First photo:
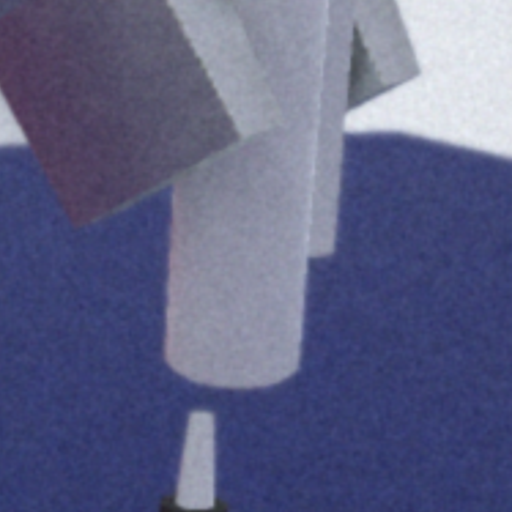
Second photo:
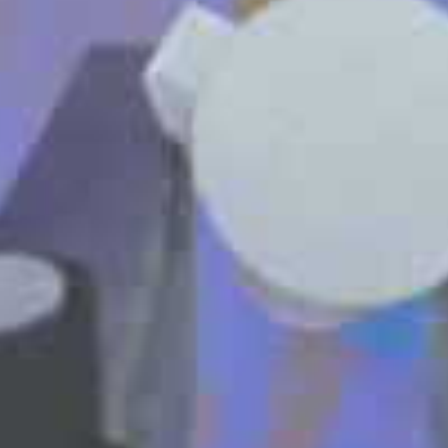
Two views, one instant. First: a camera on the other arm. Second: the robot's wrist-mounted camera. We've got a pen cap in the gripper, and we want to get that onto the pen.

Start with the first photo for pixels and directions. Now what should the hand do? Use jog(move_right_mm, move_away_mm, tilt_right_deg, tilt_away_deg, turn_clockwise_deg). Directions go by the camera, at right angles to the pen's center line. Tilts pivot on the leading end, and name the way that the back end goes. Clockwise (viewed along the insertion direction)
jog(-2.2, -2.4, 1, 11, 0)
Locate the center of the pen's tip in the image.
[202, 414]
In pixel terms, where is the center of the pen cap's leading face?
[231, 361]
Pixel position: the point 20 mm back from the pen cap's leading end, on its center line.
[246, 145]
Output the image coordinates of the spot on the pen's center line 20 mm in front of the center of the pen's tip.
[221, 189]
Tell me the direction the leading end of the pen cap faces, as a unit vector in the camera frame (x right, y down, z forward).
[-0.05, 0.87, 0.49]
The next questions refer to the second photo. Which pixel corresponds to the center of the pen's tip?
[364, 245]
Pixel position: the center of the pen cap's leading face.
[312, 241]
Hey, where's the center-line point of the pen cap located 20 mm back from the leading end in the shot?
[323, 214]
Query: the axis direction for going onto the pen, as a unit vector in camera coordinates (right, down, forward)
[0.16, 0.21, 0.96]
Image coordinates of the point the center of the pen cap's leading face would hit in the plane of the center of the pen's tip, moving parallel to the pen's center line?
[320, 240]
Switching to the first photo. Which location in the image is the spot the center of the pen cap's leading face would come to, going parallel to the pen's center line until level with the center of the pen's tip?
[227, 410]
